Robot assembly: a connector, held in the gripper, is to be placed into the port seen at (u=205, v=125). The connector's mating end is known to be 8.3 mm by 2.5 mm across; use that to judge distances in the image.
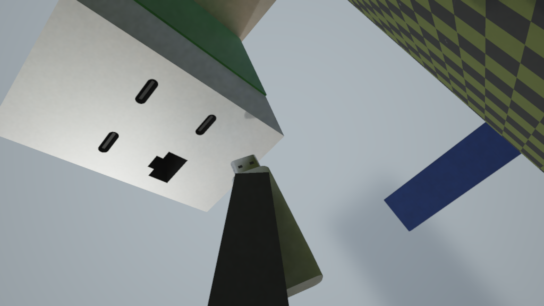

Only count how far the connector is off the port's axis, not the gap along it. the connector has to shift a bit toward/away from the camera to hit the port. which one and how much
toward, 10.0 mm

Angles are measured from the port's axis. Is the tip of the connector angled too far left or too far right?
Too far left

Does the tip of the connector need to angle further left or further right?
Further right

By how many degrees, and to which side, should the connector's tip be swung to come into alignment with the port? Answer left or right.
7 degrees, right

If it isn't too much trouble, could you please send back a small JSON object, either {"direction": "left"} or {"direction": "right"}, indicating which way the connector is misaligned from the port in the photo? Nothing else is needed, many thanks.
{"direction": "right"}

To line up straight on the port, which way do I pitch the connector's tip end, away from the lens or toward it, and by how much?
Away from the lens, 8°

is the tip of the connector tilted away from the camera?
no

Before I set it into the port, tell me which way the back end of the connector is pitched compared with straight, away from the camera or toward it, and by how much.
Away from the camera by 8°

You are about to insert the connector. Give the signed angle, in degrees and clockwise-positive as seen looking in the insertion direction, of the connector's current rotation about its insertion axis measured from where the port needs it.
+41°

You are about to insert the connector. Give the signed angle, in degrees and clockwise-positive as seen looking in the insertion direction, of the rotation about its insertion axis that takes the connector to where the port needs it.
-41°
